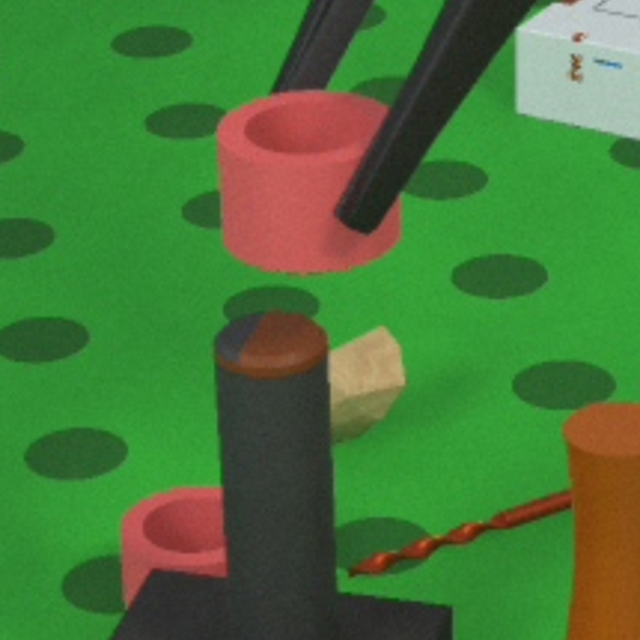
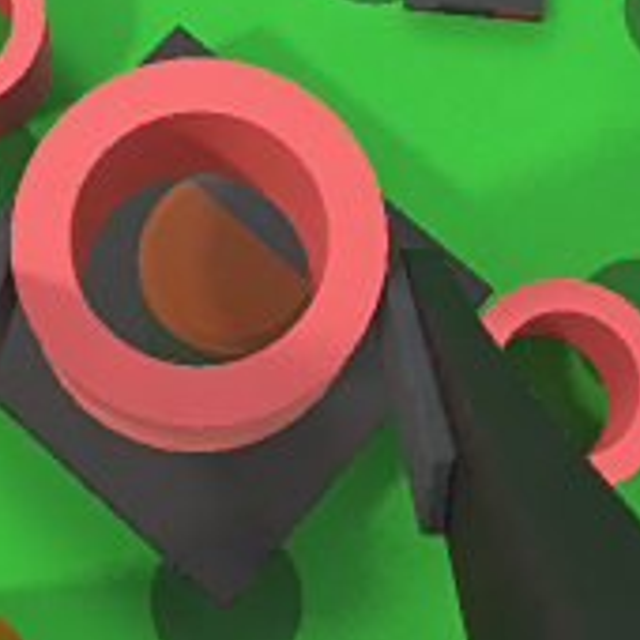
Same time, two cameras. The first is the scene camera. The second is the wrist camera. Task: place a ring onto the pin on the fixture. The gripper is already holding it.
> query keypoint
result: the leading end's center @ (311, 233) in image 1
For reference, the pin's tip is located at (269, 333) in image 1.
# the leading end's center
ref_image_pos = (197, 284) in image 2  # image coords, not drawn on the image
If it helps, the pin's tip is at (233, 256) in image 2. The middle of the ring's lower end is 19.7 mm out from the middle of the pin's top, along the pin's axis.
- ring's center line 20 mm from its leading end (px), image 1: (306, 128)
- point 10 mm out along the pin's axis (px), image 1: (267, 282)
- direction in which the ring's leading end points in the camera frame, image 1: [0.08, 0.86, 0.51]
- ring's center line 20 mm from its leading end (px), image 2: (199, 236)
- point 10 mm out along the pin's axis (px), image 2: (236, 235)
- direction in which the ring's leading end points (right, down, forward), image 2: [-0.03, 0.32, 0.95]
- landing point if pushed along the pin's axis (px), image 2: (195, 321)
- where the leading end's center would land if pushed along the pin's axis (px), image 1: (315, 333)
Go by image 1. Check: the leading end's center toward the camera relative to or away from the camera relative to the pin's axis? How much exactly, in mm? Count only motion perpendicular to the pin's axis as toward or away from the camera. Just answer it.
toward, 0.9 mm
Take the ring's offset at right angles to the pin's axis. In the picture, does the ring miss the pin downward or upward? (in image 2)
It misses downward in the picture.
